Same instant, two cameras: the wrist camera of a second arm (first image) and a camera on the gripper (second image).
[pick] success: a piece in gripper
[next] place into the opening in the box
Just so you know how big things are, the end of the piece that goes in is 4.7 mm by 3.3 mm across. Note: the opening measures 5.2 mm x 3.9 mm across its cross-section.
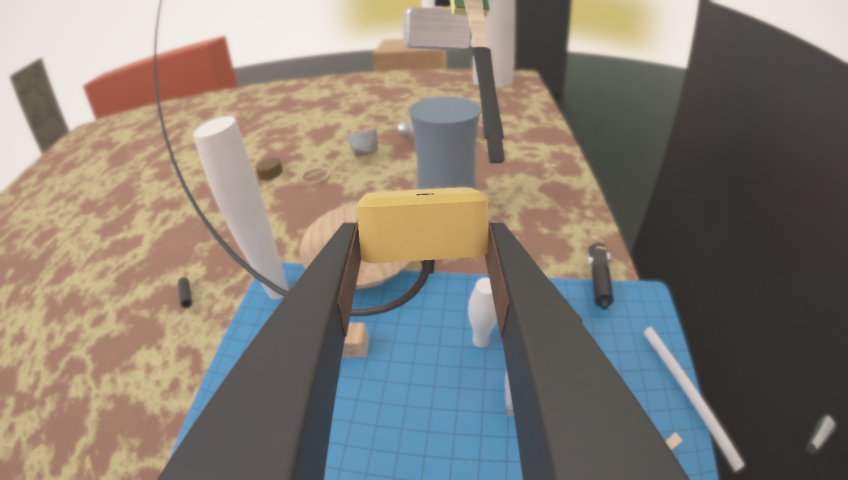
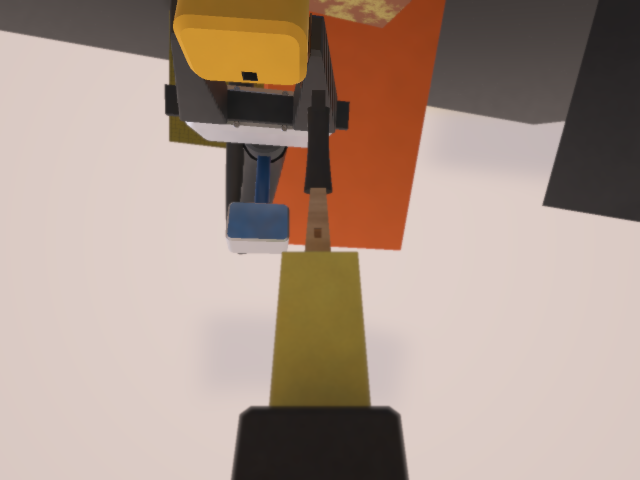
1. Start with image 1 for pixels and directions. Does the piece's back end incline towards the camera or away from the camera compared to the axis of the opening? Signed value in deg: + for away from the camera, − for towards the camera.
20
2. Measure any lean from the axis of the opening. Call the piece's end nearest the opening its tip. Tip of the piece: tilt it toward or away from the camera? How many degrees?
Away, 20°
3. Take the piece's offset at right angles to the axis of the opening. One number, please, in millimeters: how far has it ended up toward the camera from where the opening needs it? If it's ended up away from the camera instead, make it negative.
-9 mm
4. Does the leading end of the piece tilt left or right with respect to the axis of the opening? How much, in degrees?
Right, 3°
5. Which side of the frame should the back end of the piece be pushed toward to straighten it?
Right
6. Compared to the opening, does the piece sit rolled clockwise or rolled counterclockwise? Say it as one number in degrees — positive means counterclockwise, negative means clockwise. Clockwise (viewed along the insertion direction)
3
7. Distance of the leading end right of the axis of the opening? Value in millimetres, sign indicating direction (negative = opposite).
24
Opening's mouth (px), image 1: x=425, y=194
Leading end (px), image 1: x=497, y=162
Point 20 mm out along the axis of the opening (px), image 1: x=422, y=132
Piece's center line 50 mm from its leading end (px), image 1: x=480, y=43
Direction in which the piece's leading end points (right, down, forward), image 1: [0.06, 0.99, -0.12]
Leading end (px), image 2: x=318, y=94
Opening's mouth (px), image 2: x=249, y=76
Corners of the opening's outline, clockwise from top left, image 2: x=241, y=71, x=256, y=72, x=257, y=80, x=243, y=79
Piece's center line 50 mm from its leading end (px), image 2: x=318, y=199
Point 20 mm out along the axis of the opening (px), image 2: x=244, y=123
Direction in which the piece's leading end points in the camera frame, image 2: [0.00, -0.81, 0.58]
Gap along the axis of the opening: 10 mm
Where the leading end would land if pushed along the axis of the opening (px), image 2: x=319, y=71
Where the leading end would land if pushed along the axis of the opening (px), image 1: x=497, y=189
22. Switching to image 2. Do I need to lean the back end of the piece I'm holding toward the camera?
No.
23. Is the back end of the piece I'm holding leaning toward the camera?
Yes.
